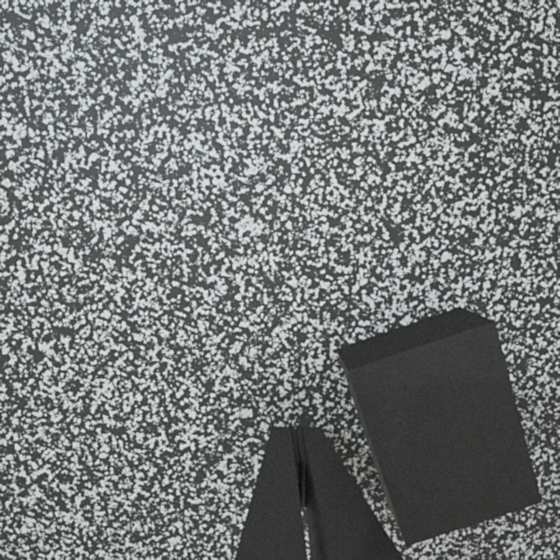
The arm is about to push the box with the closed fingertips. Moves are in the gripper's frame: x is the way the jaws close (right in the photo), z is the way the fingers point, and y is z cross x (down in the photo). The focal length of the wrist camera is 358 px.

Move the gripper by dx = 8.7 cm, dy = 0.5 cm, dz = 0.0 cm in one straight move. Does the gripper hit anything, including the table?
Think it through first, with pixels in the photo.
Path of the gripper's tip: [295, 444] to [522, 455]
Height above the table: 1.1 cm to 1.1 cm
After 1.6 cm, a finger hits the box at [372, 440].
Answer: Yes.
